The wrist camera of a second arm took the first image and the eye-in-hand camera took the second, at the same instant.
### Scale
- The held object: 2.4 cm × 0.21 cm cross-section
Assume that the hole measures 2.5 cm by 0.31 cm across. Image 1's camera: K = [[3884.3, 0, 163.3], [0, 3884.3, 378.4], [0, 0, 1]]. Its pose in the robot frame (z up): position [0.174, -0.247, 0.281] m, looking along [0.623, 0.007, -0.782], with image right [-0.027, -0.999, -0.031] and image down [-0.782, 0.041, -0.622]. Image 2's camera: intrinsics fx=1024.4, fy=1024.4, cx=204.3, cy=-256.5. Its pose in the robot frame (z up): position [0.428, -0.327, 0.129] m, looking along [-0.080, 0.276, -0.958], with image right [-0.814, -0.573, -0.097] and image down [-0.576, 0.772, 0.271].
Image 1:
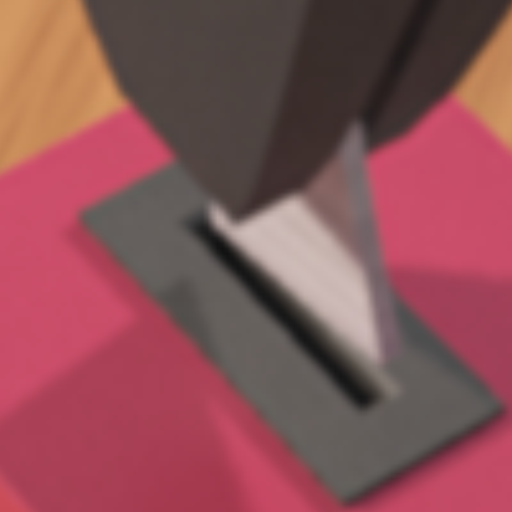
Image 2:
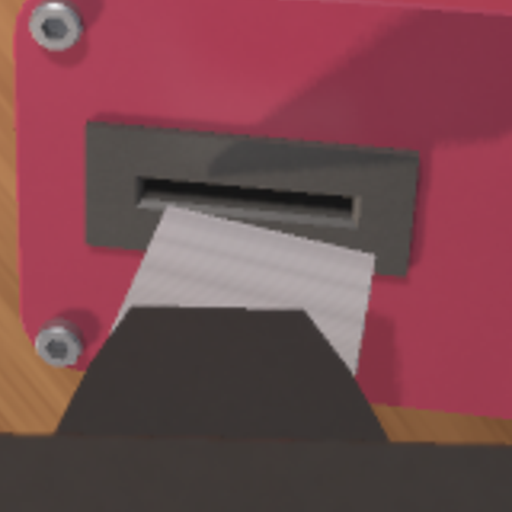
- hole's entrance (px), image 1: (287, 306)
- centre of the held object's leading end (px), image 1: (306, 287)
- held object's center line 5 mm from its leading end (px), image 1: (297, 243)
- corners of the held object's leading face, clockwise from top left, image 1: (214, 224), (234, 213), (401, 354), (381, 366)
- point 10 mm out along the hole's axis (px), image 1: (286, 228)
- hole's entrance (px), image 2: (246, 202)
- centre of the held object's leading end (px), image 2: (268, 235)
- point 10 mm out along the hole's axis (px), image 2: (241, 266)
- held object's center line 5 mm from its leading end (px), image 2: (258, 269)
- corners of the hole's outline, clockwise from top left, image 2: (142, 181), (354, 201), (352, 223), (141, 203)
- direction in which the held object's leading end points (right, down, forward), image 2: [0.28, -0.29, 0.91]
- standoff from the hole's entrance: 5 mm
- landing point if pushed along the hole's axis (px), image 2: (270, 204)
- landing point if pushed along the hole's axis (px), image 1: (306, 326)
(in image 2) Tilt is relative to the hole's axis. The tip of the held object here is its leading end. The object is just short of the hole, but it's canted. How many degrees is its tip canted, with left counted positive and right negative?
-11°
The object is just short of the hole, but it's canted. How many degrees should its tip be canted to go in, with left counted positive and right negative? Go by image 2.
+11°
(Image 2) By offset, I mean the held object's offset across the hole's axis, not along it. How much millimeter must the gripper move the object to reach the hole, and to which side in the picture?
3 mm to the left
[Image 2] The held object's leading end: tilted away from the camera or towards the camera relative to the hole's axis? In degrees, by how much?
towards, 3°
